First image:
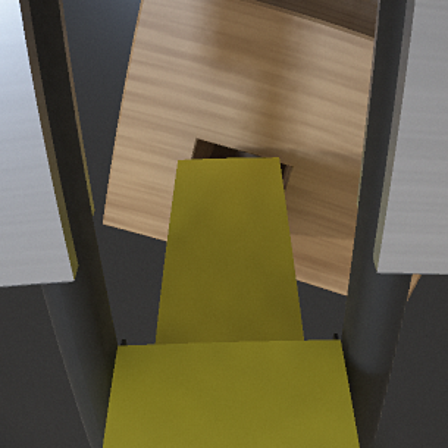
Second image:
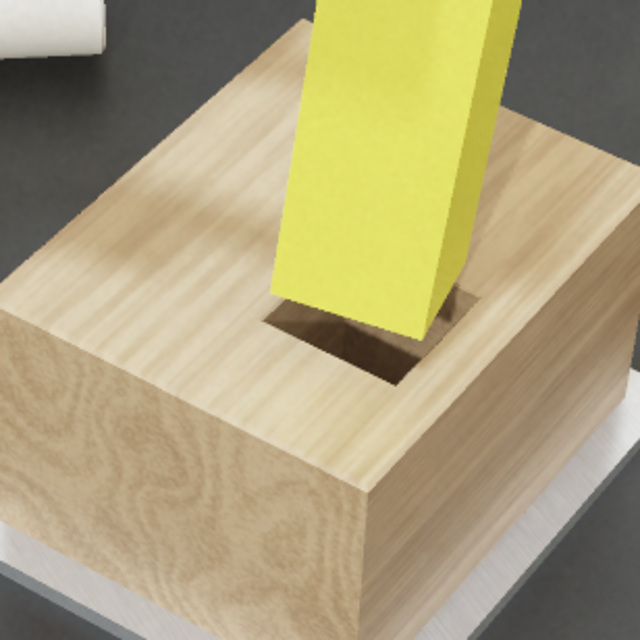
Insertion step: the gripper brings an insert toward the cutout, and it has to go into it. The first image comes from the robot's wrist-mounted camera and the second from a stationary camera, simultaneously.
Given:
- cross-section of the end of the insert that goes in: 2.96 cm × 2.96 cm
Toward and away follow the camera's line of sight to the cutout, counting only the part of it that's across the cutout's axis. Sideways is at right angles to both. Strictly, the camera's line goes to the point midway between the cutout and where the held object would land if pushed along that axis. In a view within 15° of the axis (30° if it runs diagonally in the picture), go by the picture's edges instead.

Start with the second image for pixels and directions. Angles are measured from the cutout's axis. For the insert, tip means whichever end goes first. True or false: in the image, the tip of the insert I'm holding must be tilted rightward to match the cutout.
True
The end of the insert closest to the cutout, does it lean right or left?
It leans left.
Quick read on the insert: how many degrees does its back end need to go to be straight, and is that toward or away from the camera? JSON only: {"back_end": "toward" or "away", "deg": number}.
{"back_end": "toward", "deg": 9}
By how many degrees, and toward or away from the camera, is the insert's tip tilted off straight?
9 degrees, toward the camera.
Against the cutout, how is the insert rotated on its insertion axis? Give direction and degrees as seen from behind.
Anticlockwise 15°
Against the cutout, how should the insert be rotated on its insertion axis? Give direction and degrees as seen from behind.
Clockwise 15°
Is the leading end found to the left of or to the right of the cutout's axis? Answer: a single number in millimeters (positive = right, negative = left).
-1
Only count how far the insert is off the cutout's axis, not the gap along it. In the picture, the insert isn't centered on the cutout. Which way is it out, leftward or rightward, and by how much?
Leftward, 1 mm
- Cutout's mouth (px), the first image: (232, 193)
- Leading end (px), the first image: (229, 200)
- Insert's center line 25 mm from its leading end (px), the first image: (229, 246)
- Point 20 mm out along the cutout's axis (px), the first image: (220, 224)
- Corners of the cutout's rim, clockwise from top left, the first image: (197, 139), (291, 167), (265, 244), (178, 219)
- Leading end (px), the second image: (369, 277)
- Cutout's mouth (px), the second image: (371, 307)
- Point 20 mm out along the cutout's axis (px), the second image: (377, 225)
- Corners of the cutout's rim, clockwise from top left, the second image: (262, 319), (349, 234), (480, 296), (395, 384)
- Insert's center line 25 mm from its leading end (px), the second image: (391, 161)
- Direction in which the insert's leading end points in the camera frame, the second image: [-0.15, 0.73, 0.67]
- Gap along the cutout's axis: 7 mm
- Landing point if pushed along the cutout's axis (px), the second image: (367, 305)
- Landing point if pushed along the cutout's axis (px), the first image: (233, 190)
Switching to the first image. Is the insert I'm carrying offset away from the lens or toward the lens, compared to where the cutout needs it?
It's offset toward the lens.
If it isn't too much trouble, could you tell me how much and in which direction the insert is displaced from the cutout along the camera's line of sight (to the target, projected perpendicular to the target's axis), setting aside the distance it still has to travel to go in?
1 mm toward the camera
